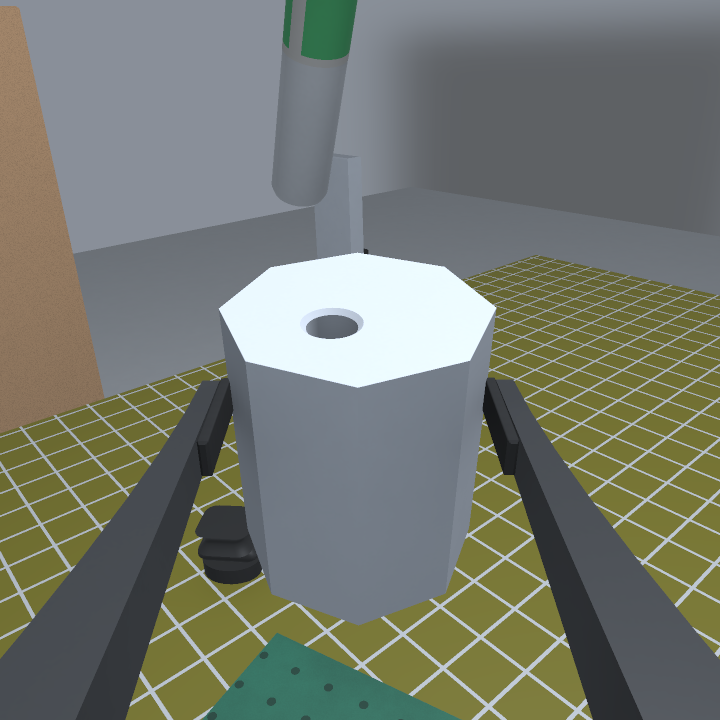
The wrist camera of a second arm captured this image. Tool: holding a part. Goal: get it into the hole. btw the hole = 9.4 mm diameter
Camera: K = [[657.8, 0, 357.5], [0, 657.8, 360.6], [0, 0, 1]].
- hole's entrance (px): (331, 322)
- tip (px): (299, 191)
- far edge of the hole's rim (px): (331, 310)
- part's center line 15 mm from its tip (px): (309, 99)
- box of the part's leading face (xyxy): [274, 176, 324, 206]
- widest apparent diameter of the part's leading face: 50 px
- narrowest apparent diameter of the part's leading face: 29 px
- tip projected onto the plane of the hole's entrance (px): (306, 329)

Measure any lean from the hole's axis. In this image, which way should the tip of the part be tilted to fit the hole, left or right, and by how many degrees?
Right, 9 degrees

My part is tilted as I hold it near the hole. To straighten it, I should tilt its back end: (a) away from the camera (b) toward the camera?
a

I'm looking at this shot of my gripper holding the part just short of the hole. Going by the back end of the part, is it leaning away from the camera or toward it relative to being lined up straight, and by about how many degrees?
Toward the camera, 17°

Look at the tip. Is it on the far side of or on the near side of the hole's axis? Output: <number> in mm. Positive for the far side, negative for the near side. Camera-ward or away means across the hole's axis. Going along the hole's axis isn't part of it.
-2.1
